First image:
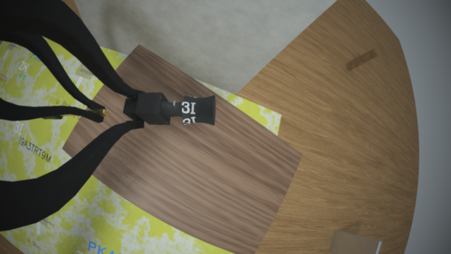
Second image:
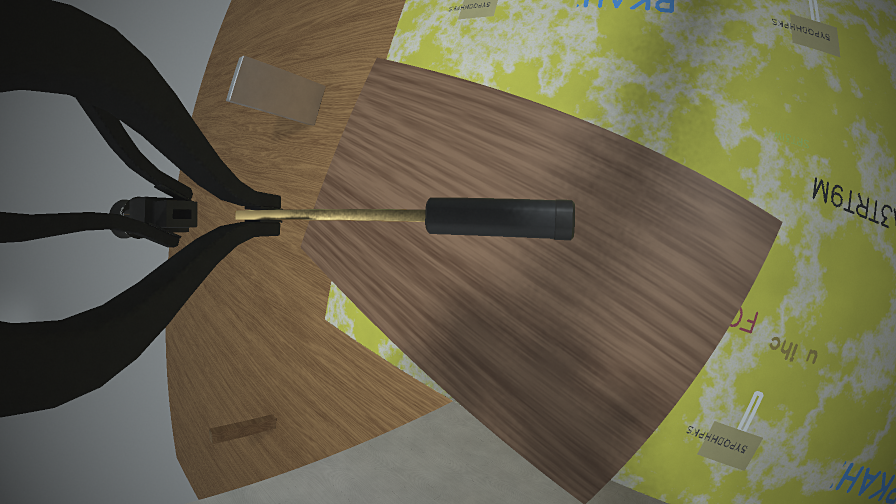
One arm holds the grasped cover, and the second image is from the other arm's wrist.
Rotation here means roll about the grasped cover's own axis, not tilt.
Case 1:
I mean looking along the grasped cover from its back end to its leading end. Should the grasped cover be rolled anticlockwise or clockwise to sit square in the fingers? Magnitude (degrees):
20° anticlockwise

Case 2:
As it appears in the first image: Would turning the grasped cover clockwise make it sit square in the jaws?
No

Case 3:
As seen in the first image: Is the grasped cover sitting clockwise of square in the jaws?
Yes
